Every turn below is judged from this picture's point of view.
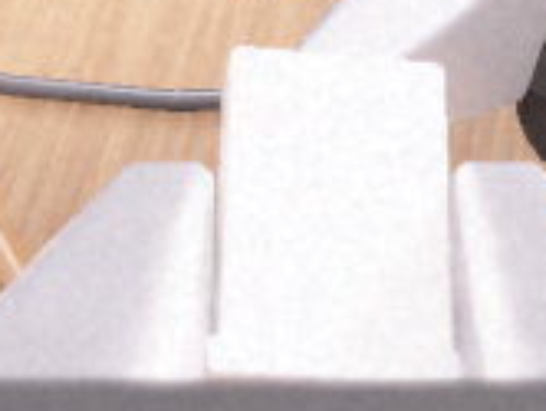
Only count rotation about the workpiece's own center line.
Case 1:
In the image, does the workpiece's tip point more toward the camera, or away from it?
Away

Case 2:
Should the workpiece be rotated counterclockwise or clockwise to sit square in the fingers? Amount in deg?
9 deg counterclockwise

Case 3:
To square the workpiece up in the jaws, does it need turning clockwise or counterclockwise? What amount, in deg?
9 deg counterclockwise
